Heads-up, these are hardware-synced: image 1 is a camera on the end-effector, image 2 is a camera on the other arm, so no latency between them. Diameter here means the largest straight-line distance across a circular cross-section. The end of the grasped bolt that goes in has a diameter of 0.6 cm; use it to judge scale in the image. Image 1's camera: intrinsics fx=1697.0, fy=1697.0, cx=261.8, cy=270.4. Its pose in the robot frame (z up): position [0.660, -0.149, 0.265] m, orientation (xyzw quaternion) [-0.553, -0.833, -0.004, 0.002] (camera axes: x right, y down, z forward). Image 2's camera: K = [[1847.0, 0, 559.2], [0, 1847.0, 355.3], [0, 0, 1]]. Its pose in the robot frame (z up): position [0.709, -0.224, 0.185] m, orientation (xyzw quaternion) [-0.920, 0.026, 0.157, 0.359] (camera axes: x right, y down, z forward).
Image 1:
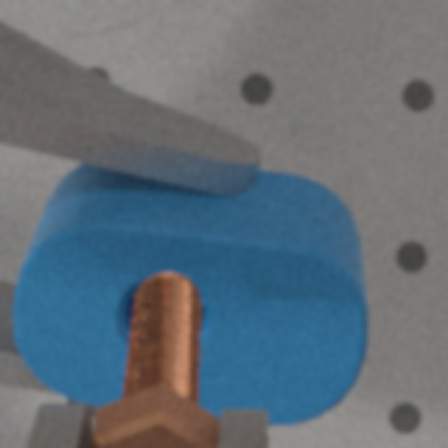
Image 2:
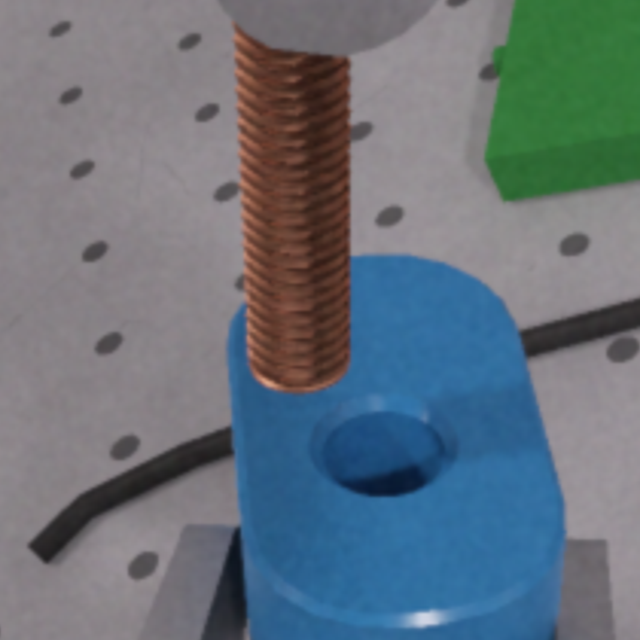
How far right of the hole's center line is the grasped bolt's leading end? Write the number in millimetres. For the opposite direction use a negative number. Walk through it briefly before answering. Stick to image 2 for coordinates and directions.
Leading end at (299, 363), hole at (384, 444)
Gap along the axis ≈ 6.7 mm
Pushed straight in, it lands at (303, 447)
Its miss has a component of 81.0 px left
Scale that way ≈ 16.71 px/mm
Offset = 81.0 / 16.71 = 4.8 mm
Answer: -4.8
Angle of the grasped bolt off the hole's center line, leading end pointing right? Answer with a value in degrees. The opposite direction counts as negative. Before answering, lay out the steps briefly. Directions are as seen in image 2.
Leading end at (299, 363)
20 mm back along its center line: (293, 59)
If it were straight, that would be at (287, 67)
The difference has a component of 5.5 px right
At about 19.89 px/mm, that's 5.5 / 19.89 = 0.3 mm
Its rear end leans asin(0.3 / 20) = 1° that way, so its leading end points left
Answer: -1
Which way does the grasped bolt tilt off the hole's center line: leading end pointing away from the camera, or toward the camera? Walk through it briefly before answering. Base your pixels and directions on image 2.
Leading end at (299, 363)
20 mm back along its center line: (293, 59)
If it were straight, that would be at (287, 67)
The difference has a component of 7.9 px away from the camera
At about 10.61 px/mm, that's 7.9 / 10.61 = 0.7 mm
Its rear end leans asin(0.7 / 20) = 2° that way, so its leading end points toward the camera
Answer: Toward
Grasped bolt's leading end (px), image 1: (168, 301)
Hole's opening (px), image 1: (164, 319)
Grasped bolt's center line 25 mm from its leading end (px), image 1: (156, 441)
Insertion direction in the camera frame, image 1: [0.02, -0.38, 0.92]
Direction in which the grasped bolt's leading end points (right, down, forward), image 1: [-0.02, -0.40, 0.92]
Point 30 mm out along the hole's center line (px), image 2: (383, 9)
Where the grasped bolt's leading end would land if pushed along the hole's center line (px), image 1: (173, 272)
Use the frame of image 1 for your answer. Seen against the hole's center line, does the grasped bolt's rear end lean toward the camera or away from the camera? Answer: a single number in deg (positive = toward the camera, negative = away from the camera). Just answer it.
-1
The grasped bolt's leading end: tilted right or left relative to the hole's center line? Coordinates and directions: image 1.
Left
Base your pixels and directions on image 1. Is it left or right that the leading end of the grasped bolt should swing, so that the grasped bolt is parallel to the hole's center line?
Right
